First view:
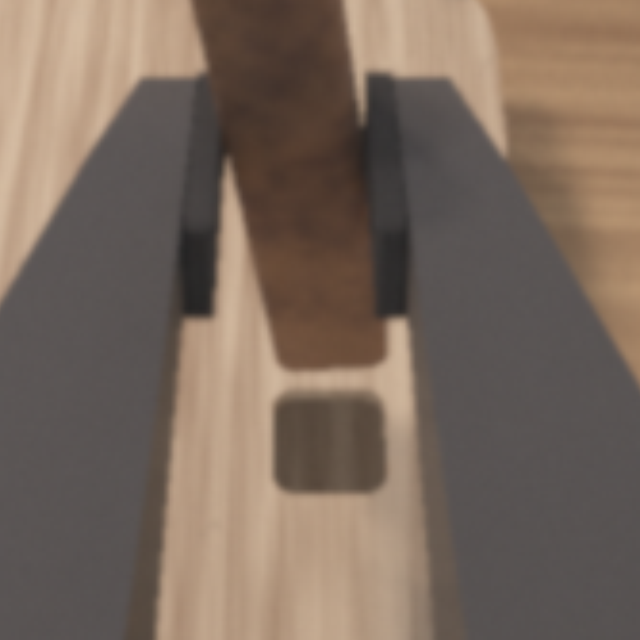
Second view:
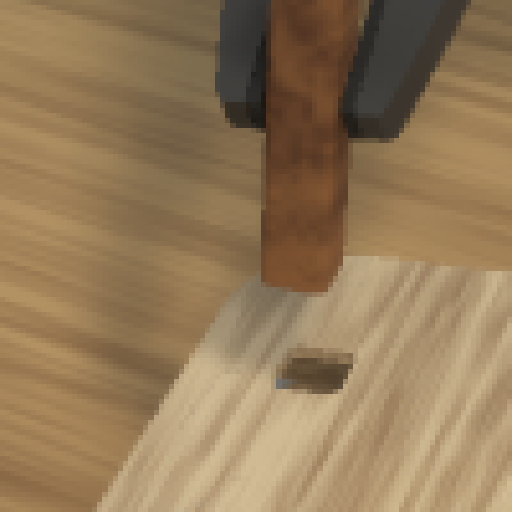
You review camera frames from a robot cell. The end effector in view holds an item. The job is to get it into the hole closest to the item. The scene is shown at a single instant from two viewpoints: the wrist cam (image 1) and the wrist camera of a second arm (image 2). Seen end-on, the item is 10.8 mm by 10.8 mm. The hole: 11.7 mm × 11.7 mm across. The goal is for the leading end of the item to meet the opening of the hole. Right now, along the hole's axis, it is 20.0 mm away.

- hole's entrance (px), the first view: (329,440)
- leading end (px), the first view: (331,319)
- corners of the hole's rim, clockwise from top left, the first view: (272,388), (385,388), (389,494), (271,494)
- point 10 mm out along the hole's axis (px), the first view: (330,390)
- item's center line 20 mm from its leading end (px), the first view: (308,199)
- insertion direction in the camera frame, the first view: [0.00, 0.68, 0.74]
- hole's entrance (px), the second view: (313,370)
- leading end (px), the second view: (301,270)
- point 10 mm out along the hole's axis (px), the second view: (309,318)
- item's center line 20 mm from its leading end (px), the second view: (307,158)
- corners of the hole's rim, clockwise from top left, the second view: (290,344), (360,354), (337,396), (266,386)
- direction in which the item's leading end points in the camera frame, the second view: [0.00, 0.75, 0.66]
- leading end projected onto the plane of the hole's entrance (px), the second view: (309,377)
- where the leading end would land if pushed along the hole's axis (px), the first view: (328,423)
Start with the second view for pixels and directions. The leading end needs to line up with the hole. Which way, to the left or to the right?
right
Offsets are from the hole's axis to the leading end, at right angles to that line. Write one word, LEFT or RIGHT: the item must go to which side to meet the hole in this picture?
RIGHT
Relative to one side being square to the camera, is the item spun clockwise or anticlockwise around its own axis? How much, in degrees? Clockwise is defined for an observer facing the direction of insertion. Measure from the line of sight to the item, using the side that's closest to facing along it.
Hard to tell from this view: somewhere between 23° clockwise and 8° anticlockwise. I'd look again from closer, or from another side.
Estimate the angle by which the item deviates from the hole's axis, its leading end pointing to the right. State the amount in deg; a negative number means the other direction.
-6
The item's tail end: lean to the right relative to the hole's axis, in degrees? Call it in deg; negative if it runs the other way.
6
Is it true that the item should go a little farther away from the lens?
Yes
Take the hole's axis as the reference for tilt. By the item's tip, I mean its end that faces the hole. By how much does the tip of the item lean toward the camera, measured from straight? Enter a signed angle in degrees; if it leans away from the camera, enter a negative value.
-2°
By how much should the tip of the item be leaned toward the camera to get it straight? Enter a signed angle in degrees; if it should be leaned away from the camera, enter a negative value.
2°
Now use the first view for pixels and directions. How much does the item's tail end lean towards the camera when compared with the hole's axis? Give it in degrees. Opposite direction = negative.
0
